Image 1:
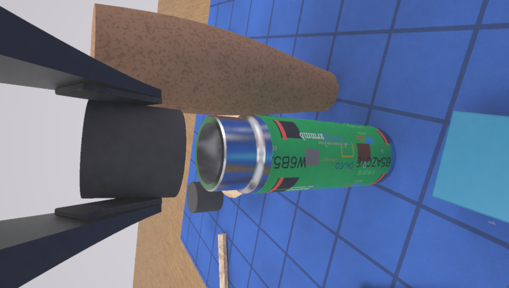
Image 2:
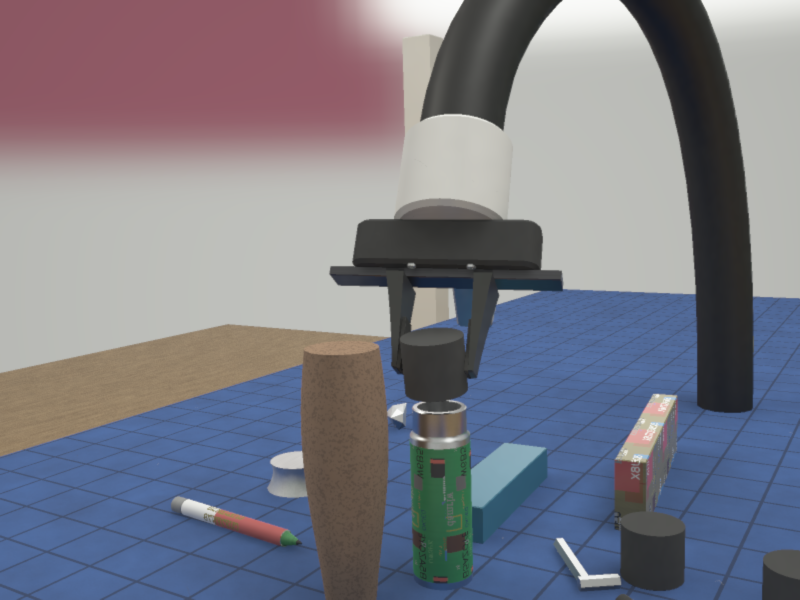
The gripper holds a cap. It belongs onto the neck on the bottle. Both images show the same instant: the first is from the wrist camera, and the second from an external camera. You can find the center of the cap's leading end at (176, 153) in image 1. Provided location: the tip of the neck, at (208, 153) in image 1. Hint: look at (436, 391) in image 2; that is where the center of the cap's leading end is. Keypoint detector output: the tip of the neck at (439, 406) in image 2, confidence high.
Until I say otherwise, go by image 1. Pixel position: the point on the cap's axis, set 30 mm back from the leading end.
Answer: (91, 148)
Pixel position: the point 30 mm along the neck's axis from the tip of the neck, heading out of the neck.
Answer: (127, 151)
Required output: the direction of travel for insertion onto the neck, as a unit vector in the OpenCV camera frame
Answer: [0.85, 0.03, 0.53]
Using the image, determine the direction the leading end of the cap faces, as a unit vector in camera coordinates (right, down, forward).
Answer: [0.90, 0.06, 0.43]
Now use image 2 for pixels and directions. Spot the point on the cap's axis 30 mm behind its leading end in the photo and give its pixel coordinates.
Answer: (431, 339)
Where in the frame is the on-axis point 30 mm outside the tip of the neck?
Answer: (437, 354)
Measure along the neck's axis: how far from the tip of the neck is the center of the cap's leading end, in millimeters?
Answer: 10.6 mm
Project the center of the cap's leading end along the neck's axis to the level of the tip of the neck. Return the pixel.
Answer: (437, 409)
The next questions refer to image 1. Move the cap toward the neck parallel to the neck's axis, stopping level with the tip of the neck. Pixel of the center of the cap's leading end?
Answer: (201, 153)
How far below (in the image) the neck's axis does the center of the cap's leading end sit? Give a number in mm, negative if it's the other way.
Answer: 0.3
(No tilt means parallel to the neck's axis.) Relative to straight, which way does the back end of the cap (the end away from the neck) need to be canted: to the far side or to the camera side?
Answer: Camera side
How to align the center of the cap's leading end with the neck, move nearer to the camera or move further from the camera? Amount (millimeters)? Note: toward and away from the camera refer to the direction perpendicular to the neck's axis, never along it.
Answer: nearer, 7.0 mm
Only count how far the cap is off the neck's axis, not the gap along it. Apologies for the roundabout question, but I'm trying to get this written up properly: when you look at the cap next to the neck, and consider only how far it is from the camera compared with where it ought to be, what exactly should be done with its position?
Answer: Move it closer to the camera
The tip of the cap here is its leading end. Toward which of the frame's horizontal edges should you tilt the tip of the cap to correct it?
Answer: Toward the top edge
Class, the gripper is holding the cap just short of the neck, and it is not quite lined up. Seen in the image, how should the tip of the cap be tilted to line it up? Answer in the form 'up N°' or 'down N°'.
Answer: up 2°
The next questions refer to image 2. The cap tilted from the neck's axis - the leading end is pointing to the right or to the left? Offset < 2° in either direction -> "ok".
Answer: right
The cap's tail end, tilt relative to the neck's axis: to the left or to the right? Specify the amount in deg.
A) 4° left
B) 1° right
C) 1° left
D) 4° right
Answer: A
